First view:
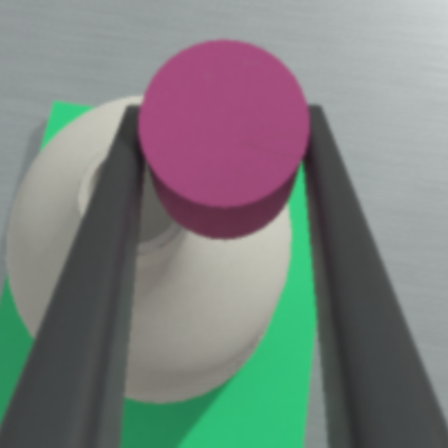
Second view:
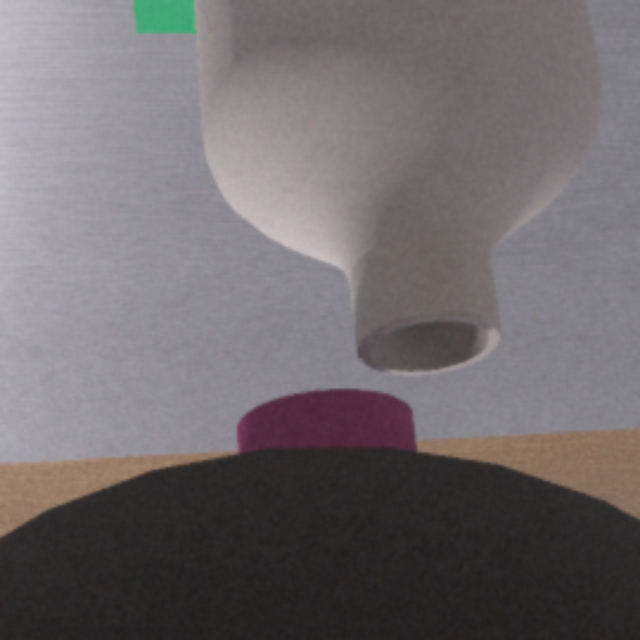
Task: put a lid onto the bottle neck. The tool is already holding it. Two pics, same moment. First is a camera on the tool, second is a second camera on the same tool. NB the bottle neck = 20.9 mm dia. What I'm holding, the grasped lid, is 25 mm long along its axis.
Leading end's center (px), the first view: [224, 163]
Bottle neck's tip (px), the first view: [134, 194]
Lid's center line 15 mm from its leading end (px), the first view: [224, 139]
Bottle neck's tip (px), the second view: [429, 347]
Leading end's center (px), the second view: [325, 421]
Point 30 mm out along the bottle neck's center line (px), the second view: [456, 551]
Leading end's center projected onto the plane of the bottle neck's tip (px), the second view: [320, 367]
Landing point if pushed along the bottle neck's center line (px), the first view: [224, 176]

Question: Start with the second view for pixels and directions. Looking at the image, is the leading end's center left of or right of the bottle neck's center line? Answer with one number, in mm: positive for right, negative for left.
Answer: -16.1

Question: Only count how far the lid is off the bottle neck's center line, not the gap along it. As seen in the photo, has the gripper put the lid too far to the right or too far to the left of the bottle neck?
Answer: It has put it too far to the left.

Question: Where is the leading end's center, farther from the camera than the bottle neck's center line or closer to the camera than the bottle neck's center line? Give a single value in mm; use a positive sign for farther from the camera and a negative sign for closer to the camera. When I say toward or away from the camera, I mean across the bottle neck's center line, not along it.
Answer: +2.7

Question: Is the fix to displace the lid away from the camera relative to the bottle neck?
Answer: No
